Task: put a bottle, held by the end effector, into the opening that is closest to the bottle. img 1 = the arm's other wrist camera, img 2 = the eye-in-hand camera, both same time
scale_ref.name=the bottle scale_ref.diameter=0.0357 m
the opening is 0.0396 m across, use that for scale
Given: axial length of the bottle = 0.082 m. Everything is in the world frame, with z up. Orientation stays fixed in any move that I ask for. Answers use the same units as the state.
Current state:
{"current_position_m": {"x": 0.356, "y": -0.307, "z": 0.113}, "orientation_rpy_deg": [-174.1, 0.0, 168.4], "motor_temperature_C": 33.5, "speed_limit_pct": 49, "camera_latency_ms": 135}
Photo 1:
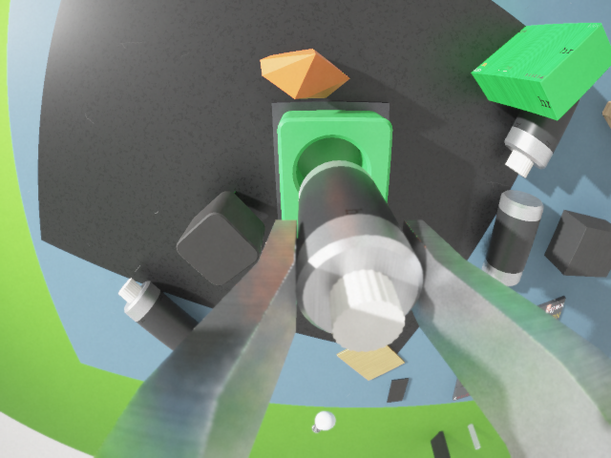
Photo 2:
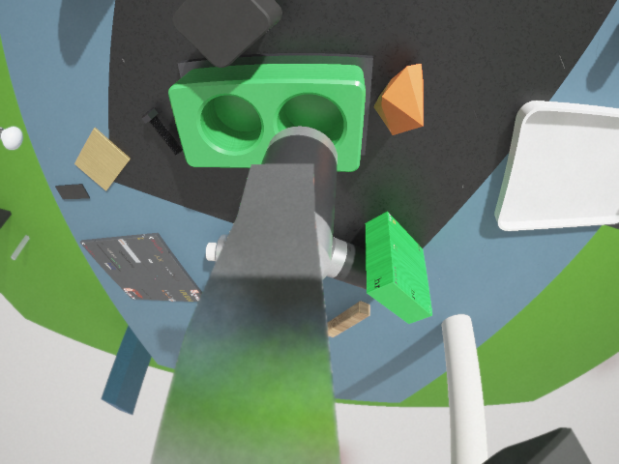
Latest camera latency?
135 ms
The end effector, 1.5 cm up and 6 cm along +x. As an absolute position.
{"x": 0.416, "y": -0.307, "z": 0.128}
